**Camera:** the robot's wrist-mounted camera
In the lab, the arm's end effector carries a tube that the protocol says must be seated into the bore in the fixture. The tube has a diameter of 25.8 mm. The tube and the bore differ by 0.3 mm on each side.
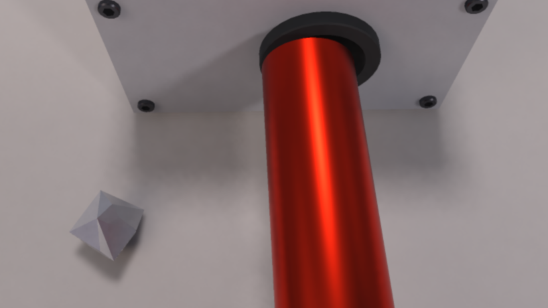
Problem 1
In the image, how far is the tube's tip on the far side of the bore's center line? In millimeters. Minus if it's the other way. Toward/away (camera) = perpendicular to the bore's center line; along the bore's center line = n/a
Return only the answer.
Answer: -4

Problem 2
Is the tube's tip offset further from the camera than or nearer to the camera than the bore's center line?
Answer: nearer

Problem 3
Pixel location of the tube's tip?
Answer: (307, 68)

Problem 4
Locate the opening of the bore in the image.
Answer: (319, 64)

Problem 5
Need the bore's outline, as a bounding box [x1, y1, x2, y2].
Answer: [274, 34, 365, 90]

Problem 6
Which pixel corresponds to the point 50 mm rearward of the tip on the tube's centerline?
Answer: (326, 241)

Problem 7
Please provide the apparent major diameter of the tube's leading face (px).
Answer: 92 px

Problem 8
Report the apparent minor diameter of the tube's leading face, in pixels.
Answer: 55 px

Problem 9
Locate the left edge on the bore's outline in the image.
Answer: (274, 68)

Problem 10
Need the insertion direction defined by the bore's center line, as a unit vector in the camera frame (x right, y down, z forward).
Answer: [-0.02, -0.87, 0.50]

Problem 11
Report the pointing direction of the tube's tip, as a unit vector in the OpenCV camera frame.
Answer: [-0.05, -0.87, 0.49]

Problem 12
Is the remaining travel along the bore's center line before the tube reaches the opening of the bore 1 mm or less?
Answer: no

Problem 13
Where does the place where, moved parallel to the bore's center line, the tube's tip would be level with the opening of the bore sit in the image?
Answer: (306, 56)

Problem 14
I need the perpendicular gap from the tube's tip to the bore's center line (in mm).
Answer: 6 mm
